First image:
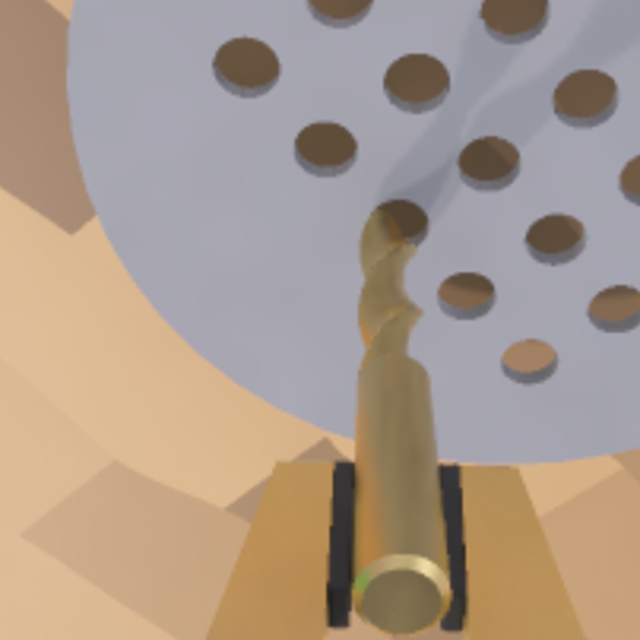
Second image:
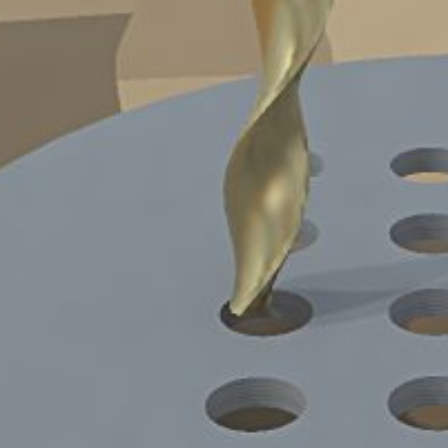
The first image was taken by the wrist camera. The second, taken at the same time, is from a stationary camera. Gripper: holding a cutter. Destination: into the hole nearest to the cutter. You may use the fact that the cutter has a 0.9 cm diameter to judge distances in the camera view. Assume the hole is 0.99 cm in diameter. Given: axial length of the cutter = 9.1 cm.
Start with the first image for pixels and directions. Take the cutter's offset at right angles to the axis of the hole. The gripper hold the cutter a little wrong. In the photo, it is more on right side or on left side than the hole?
Left side

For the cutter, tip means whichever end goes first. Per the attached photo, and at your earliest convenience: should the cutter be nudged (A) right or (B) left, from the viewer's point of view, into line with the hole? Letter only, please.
A

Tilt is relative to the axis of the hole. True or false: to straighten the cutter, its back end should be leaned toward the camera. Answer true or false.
false

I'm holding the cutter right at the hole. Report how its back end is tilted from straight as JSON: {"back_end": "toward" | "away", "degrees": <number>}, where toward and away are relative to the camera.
{"back_end": "toward", "degrees": 12}
